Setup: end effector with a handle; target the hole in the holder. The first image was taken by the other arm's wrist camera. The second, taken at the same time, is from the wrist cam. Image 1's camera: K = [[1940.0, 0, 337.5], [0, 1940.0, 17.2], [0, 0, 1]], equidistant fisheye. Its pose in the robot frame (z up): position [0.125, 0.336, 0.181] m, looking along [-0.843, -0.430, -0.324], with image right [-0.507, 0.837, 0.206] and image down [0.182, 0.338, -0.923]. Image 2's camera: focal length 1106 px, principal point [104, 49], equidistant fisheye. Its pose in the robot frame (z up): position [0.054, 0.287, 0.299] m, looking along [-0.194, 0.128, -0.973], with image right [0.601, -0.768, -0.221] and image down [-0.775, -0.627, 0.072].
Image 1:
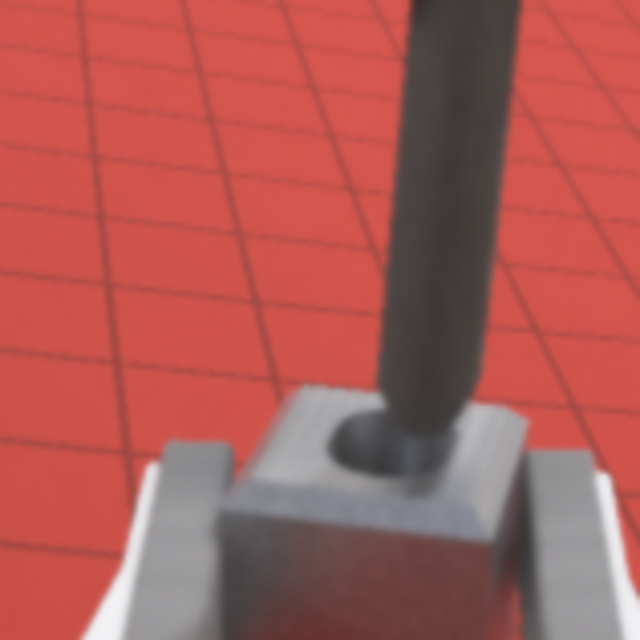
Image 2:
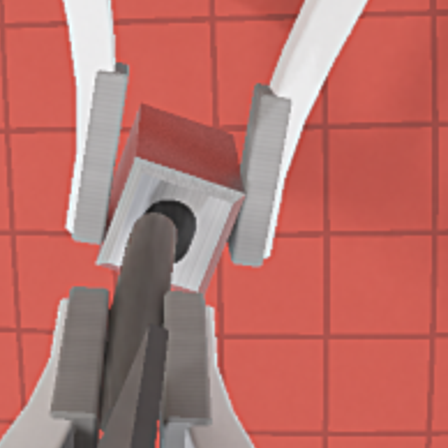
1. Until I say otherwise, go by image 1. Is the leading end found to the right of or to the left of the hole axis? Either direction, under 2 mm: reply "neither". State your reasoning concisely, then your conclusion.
Leading end at [425, 419], hole at [392, 441]
Gap along the axis ≈ 2.2 mm
Pushed straight in, it lands at [423, 443]
Its miss has a component of 31.0 px right
Scale that way ≈ 11.93 px/mm
Offset = 31.0 / 11.93 = 2.6 mm
=> right
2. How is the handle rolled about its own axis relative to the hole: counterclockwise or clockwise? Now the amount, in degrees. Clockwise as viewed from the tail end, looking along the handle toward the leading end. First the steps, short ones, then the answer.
Across its leading end, its midline runs from [395, 414] to [454, 424]
Matched to the hole, that would run from [395, 415] to [454, 424]
So it's rolled about 1° clockwise
=> clockwise, 1°
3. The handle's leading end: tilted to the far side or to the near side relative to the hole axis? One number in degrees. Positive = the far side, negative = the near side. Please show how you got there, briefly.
Leading end at [425, 419]
30 mm back along its center line: [459, 75]
If it were straight, that would be at [439, 72]
The difference has a component of 2.0 px to the near side
At about 3.22 px/mm, that's 2.0 / 3.22 = 0.6 mm
Its tail end leans asin(0.6 / 30) = 1° that way, so its leading end points to the far side
=> 1
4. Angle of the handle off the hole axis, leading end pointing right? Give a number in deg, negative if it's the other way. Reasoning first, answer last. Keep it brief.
Leading end at [425, 419]
30 mm back along its center line: [459, 75]
If it were straight, that would be at [439, 72]
The difference has a component of 19.4 px right
At about 12.73 px/mm, that's 19.4 / 12.73 = 1.5 mm
Its tail end leans asin(1.5 / 30) = 3° that way, so its leading end points left
=> -3
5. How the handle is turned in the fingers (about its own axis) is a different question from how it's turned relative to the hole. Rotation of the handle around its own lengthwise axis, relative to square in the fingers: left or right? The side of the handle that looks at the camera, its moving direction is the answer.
left
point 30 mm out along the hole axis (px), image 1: [405, 97]
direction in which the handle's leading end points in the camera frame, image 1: [-0.08, 0.97, 0.25]
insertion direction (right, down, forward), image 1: [-0.03, 0.97, 0.23]
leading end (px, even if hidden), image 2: [152, 234]
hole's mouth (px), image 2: [165, 233]
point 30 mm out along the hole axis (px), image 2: [165, 299]
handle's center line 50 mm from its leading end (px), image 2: [131, 349]
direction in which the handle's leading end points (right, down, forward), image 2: [0.10, -0.17, 0.98]
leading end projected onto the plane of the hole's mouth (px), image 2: [152, 230]
